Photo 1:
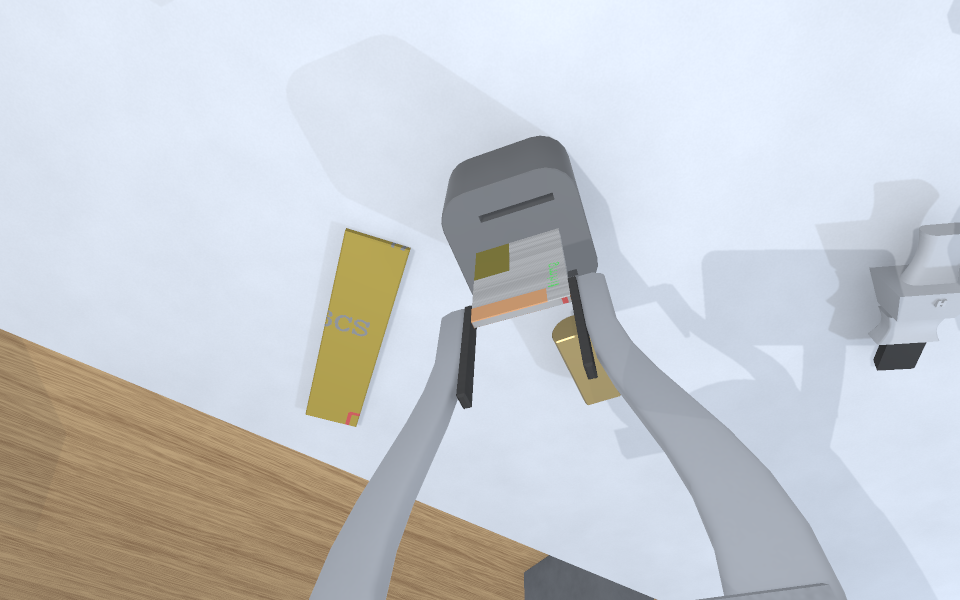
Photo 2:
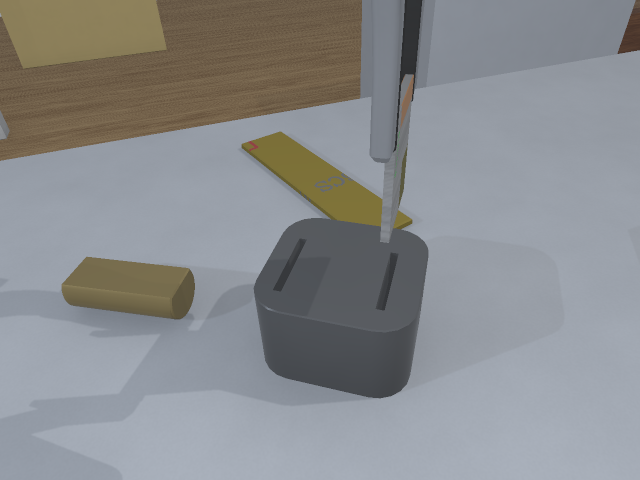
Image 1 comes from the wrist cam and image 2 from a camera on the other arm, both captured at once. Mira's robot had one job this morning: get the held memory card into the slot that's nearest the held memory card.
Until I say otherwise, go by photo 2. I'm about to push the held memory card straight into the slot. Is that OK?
Yes. It's lined up and straight, so slide it straight in.
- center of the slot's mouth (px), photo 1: (516, 208)
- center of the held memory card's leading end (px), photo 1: (517, 243)
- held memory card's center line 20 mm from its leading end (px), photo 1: (519, 283)
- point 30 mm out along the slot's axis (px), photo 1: (518, 257)
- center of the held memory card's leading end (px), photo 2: (392, 214)
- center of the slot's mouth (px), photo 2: (387, 279)
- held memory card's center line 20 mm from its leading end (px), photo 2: (398, 143)
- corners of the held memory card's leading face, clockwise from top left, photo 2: (396, 189), (403, 190), (388, 243), (380, 242)
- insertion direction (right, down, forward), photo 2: [0.03, 0.79, 0.62]
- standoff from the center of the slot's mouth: 0.0227 m
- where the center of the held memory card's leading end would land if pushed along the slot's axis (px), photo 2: (387, 279)
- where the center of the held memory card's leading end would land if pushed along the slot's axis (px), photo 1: (516, 208)
